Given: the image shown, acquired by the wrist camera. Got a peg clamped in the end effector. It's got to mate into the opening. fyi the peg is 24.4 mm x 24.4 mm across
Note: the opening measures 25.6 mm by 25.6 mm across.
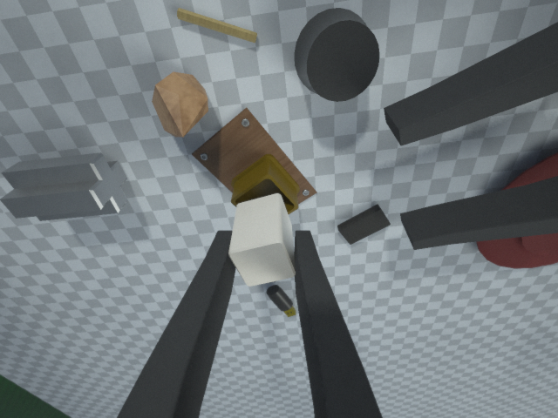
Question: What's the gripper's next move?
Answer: Turn the peg 21° anticlockwise, as seen from its rear end. Then slide it straight in.
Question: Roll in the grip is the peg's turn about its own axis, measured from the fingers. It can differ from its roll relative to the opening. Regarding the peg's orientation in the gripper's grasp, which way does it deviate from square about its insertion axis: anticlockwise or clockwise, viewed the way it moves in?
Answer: Anticlockwise
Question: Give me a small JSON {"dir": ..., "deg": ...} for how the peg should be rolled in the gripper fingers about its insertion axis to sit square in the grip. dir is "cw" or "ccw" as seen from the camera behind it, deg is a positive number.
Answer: {"dir": "cw", "deg": 17}
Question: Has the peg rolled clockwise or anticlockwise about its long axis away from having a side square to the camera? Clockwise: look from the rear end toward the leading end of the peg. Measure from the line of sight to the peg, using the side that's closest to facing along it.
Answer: anticlockwise
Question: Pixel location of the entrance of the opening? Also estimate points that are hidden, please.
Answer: (265, 204)
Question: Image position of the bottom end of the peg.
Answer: (265, 215)
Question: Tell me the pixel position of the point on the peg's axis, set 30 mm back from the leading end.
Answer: (263, 255)
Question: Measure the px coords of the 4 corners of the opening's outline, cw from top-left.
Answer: (233, 201), (268, 176), (296, 207), (262, 228)
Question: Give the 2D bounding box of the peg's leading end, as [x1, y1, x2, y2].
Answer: [237, 193, 290, 235]
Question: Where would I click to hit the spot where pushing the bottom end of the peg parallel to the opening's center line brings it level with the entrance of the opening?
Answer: (265, 203)
